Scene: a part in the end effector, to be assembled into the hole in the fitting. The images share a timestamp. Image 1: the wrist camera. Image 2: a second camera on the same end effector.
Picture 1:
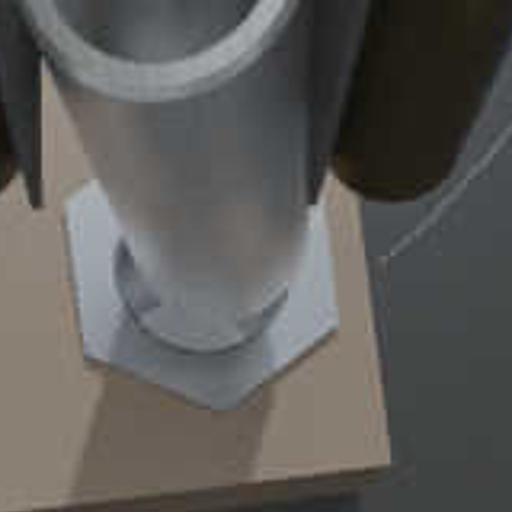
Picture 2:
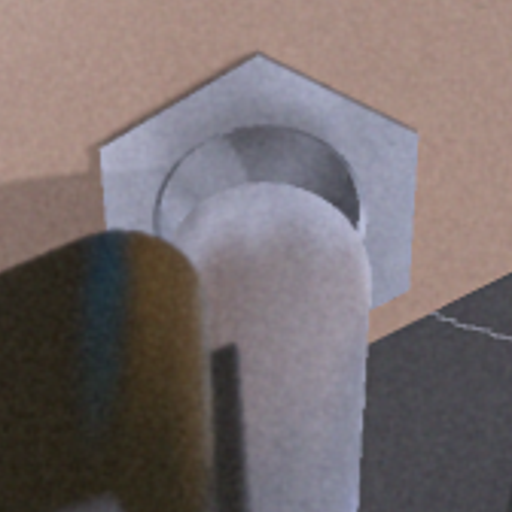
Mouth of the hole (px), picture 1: (203, 263)
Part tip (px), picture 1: (219, 231)
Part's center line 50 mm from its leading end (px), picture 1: (182, 52)
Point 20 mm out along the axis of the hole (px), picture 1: (219, 202)
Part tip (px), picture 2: (266, 280)
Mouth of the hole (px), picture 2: (259, 222)
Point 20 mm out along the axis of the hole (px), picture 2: (269, 310)
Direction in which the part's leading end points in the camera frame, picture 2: [0.14, -0.48, 0.87]
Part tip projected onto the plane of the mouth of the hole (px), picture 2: (260, 229)
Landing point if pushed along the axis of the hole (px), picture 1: (209, 265)
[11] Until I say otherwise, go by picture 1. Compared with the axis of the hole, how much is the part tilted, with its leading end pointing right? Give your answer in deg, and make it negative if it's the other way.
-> 9
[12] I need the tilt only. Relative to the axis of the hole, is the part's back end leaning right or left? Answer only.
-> Left
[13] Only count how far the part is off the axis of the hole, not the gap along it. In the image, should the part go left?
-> Yes
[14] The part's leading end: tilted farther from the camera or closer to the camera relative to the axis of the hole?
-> Farther
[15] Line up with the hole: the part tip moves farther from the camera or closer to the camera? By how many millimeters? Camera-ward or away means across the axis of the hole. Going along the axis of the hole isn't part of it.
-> Farther, 0.1 mm
